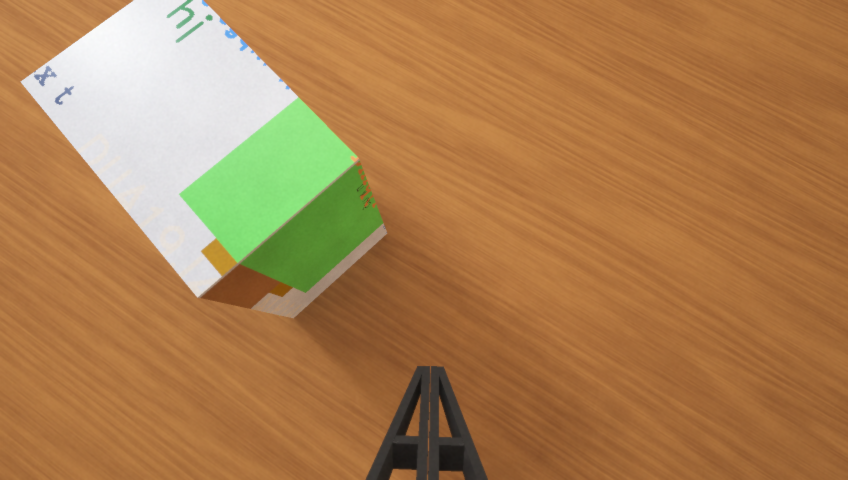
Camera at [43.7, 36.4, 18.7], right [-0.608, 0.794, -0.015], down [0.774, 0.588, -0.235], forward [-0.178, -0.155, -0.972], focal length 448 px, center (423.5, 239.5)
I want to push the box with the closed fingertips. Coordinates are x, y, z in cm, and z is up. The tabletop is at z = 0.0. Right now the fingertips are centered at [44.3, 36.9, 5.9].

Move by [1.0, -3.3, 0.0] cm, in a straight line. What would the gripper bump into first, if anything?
Nothing

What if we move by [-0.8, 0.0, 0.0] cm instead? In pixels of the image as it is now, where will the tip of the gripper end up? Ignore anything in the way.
[448, 350]

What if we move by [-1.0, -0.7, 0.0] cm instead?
[431, 331]

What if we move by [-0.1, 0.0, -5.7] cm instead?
[431, 364]

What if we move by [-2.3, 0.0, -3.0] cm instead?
[470, 315]

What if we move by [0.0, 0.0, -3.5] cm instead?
[430, 368]

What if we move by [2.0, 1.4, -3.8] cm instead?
[426, 442]

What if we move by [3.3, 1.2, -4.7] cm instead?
[402, 463]

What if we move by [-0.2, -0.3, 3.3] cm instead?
[425, 369]
